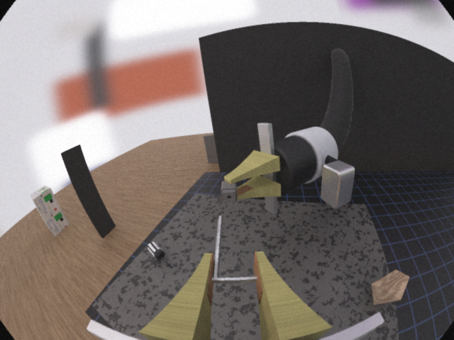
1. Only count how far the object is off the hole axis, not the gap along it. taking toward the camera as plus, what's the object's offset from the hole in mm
-2 mm
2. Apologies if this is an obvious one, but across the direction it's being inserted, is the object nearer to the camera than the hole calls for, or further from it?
further
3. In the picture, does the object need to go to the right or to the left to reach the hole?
It needs to go to the right.
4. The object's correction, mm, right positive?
6 mm
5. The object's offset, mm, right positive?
-6 mm
